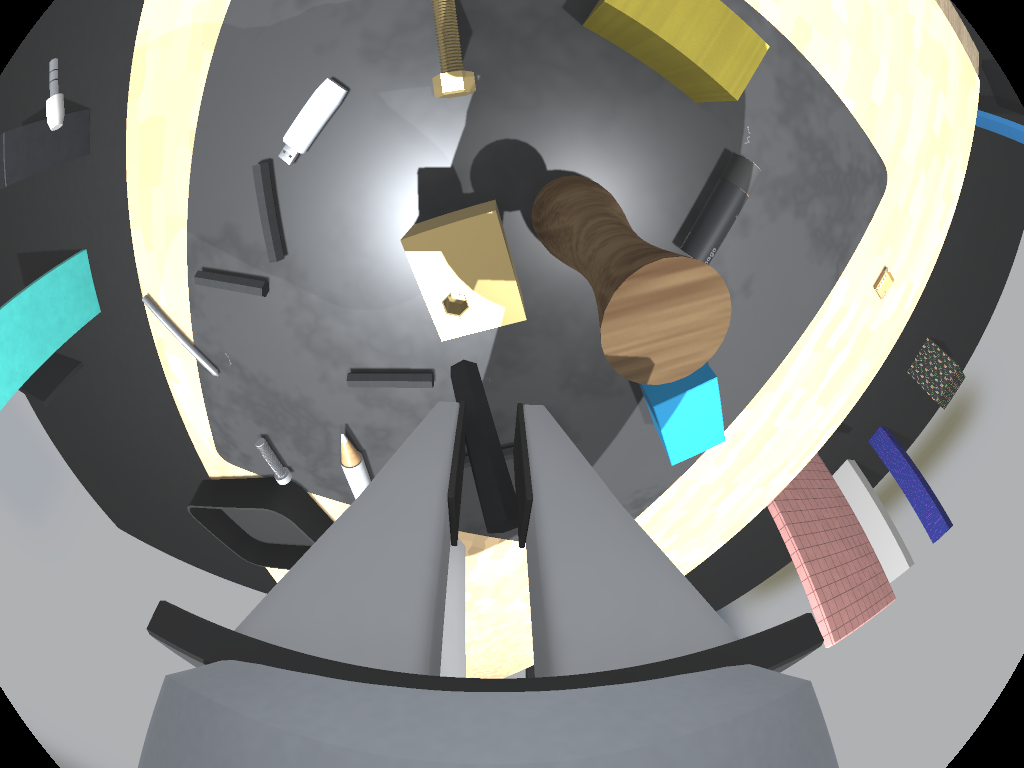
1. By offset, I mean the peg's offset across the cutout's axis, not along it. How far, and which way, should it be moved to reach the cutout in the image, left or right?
5.6 mm left
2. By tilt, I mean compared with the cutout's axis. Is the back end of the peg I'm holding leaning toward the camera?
No.
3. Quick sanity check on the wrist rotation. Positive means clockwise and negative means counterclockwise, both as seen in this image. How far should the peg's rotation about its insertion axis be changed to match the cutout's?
-19°
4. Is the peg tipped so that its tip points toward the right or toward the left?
Its tip points toward the left.
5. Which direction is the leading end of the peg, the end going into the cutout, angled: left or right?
left
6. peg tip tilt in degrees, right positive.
-15
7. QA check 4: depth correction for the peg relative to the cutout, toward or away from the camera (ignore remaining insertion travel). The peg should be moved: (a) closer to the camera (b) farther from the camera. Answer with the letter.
b
